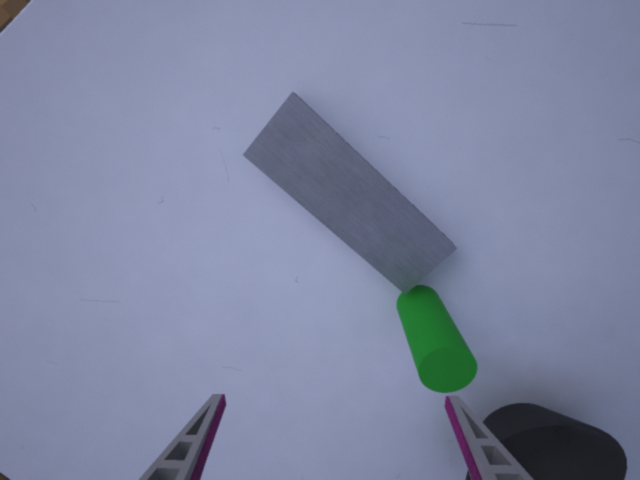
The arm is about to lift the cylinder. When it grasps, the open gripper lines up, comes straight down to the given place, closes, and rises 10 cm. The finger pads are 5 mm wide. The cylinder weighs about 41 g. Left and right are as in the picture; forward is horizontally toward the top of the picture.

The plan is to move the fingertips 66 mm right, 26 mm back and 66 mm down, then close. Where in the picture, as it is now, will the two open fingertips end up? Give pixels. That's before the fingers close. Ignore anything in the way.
(374, 347) and (519, 348)

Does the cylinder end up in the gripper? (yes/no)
yes
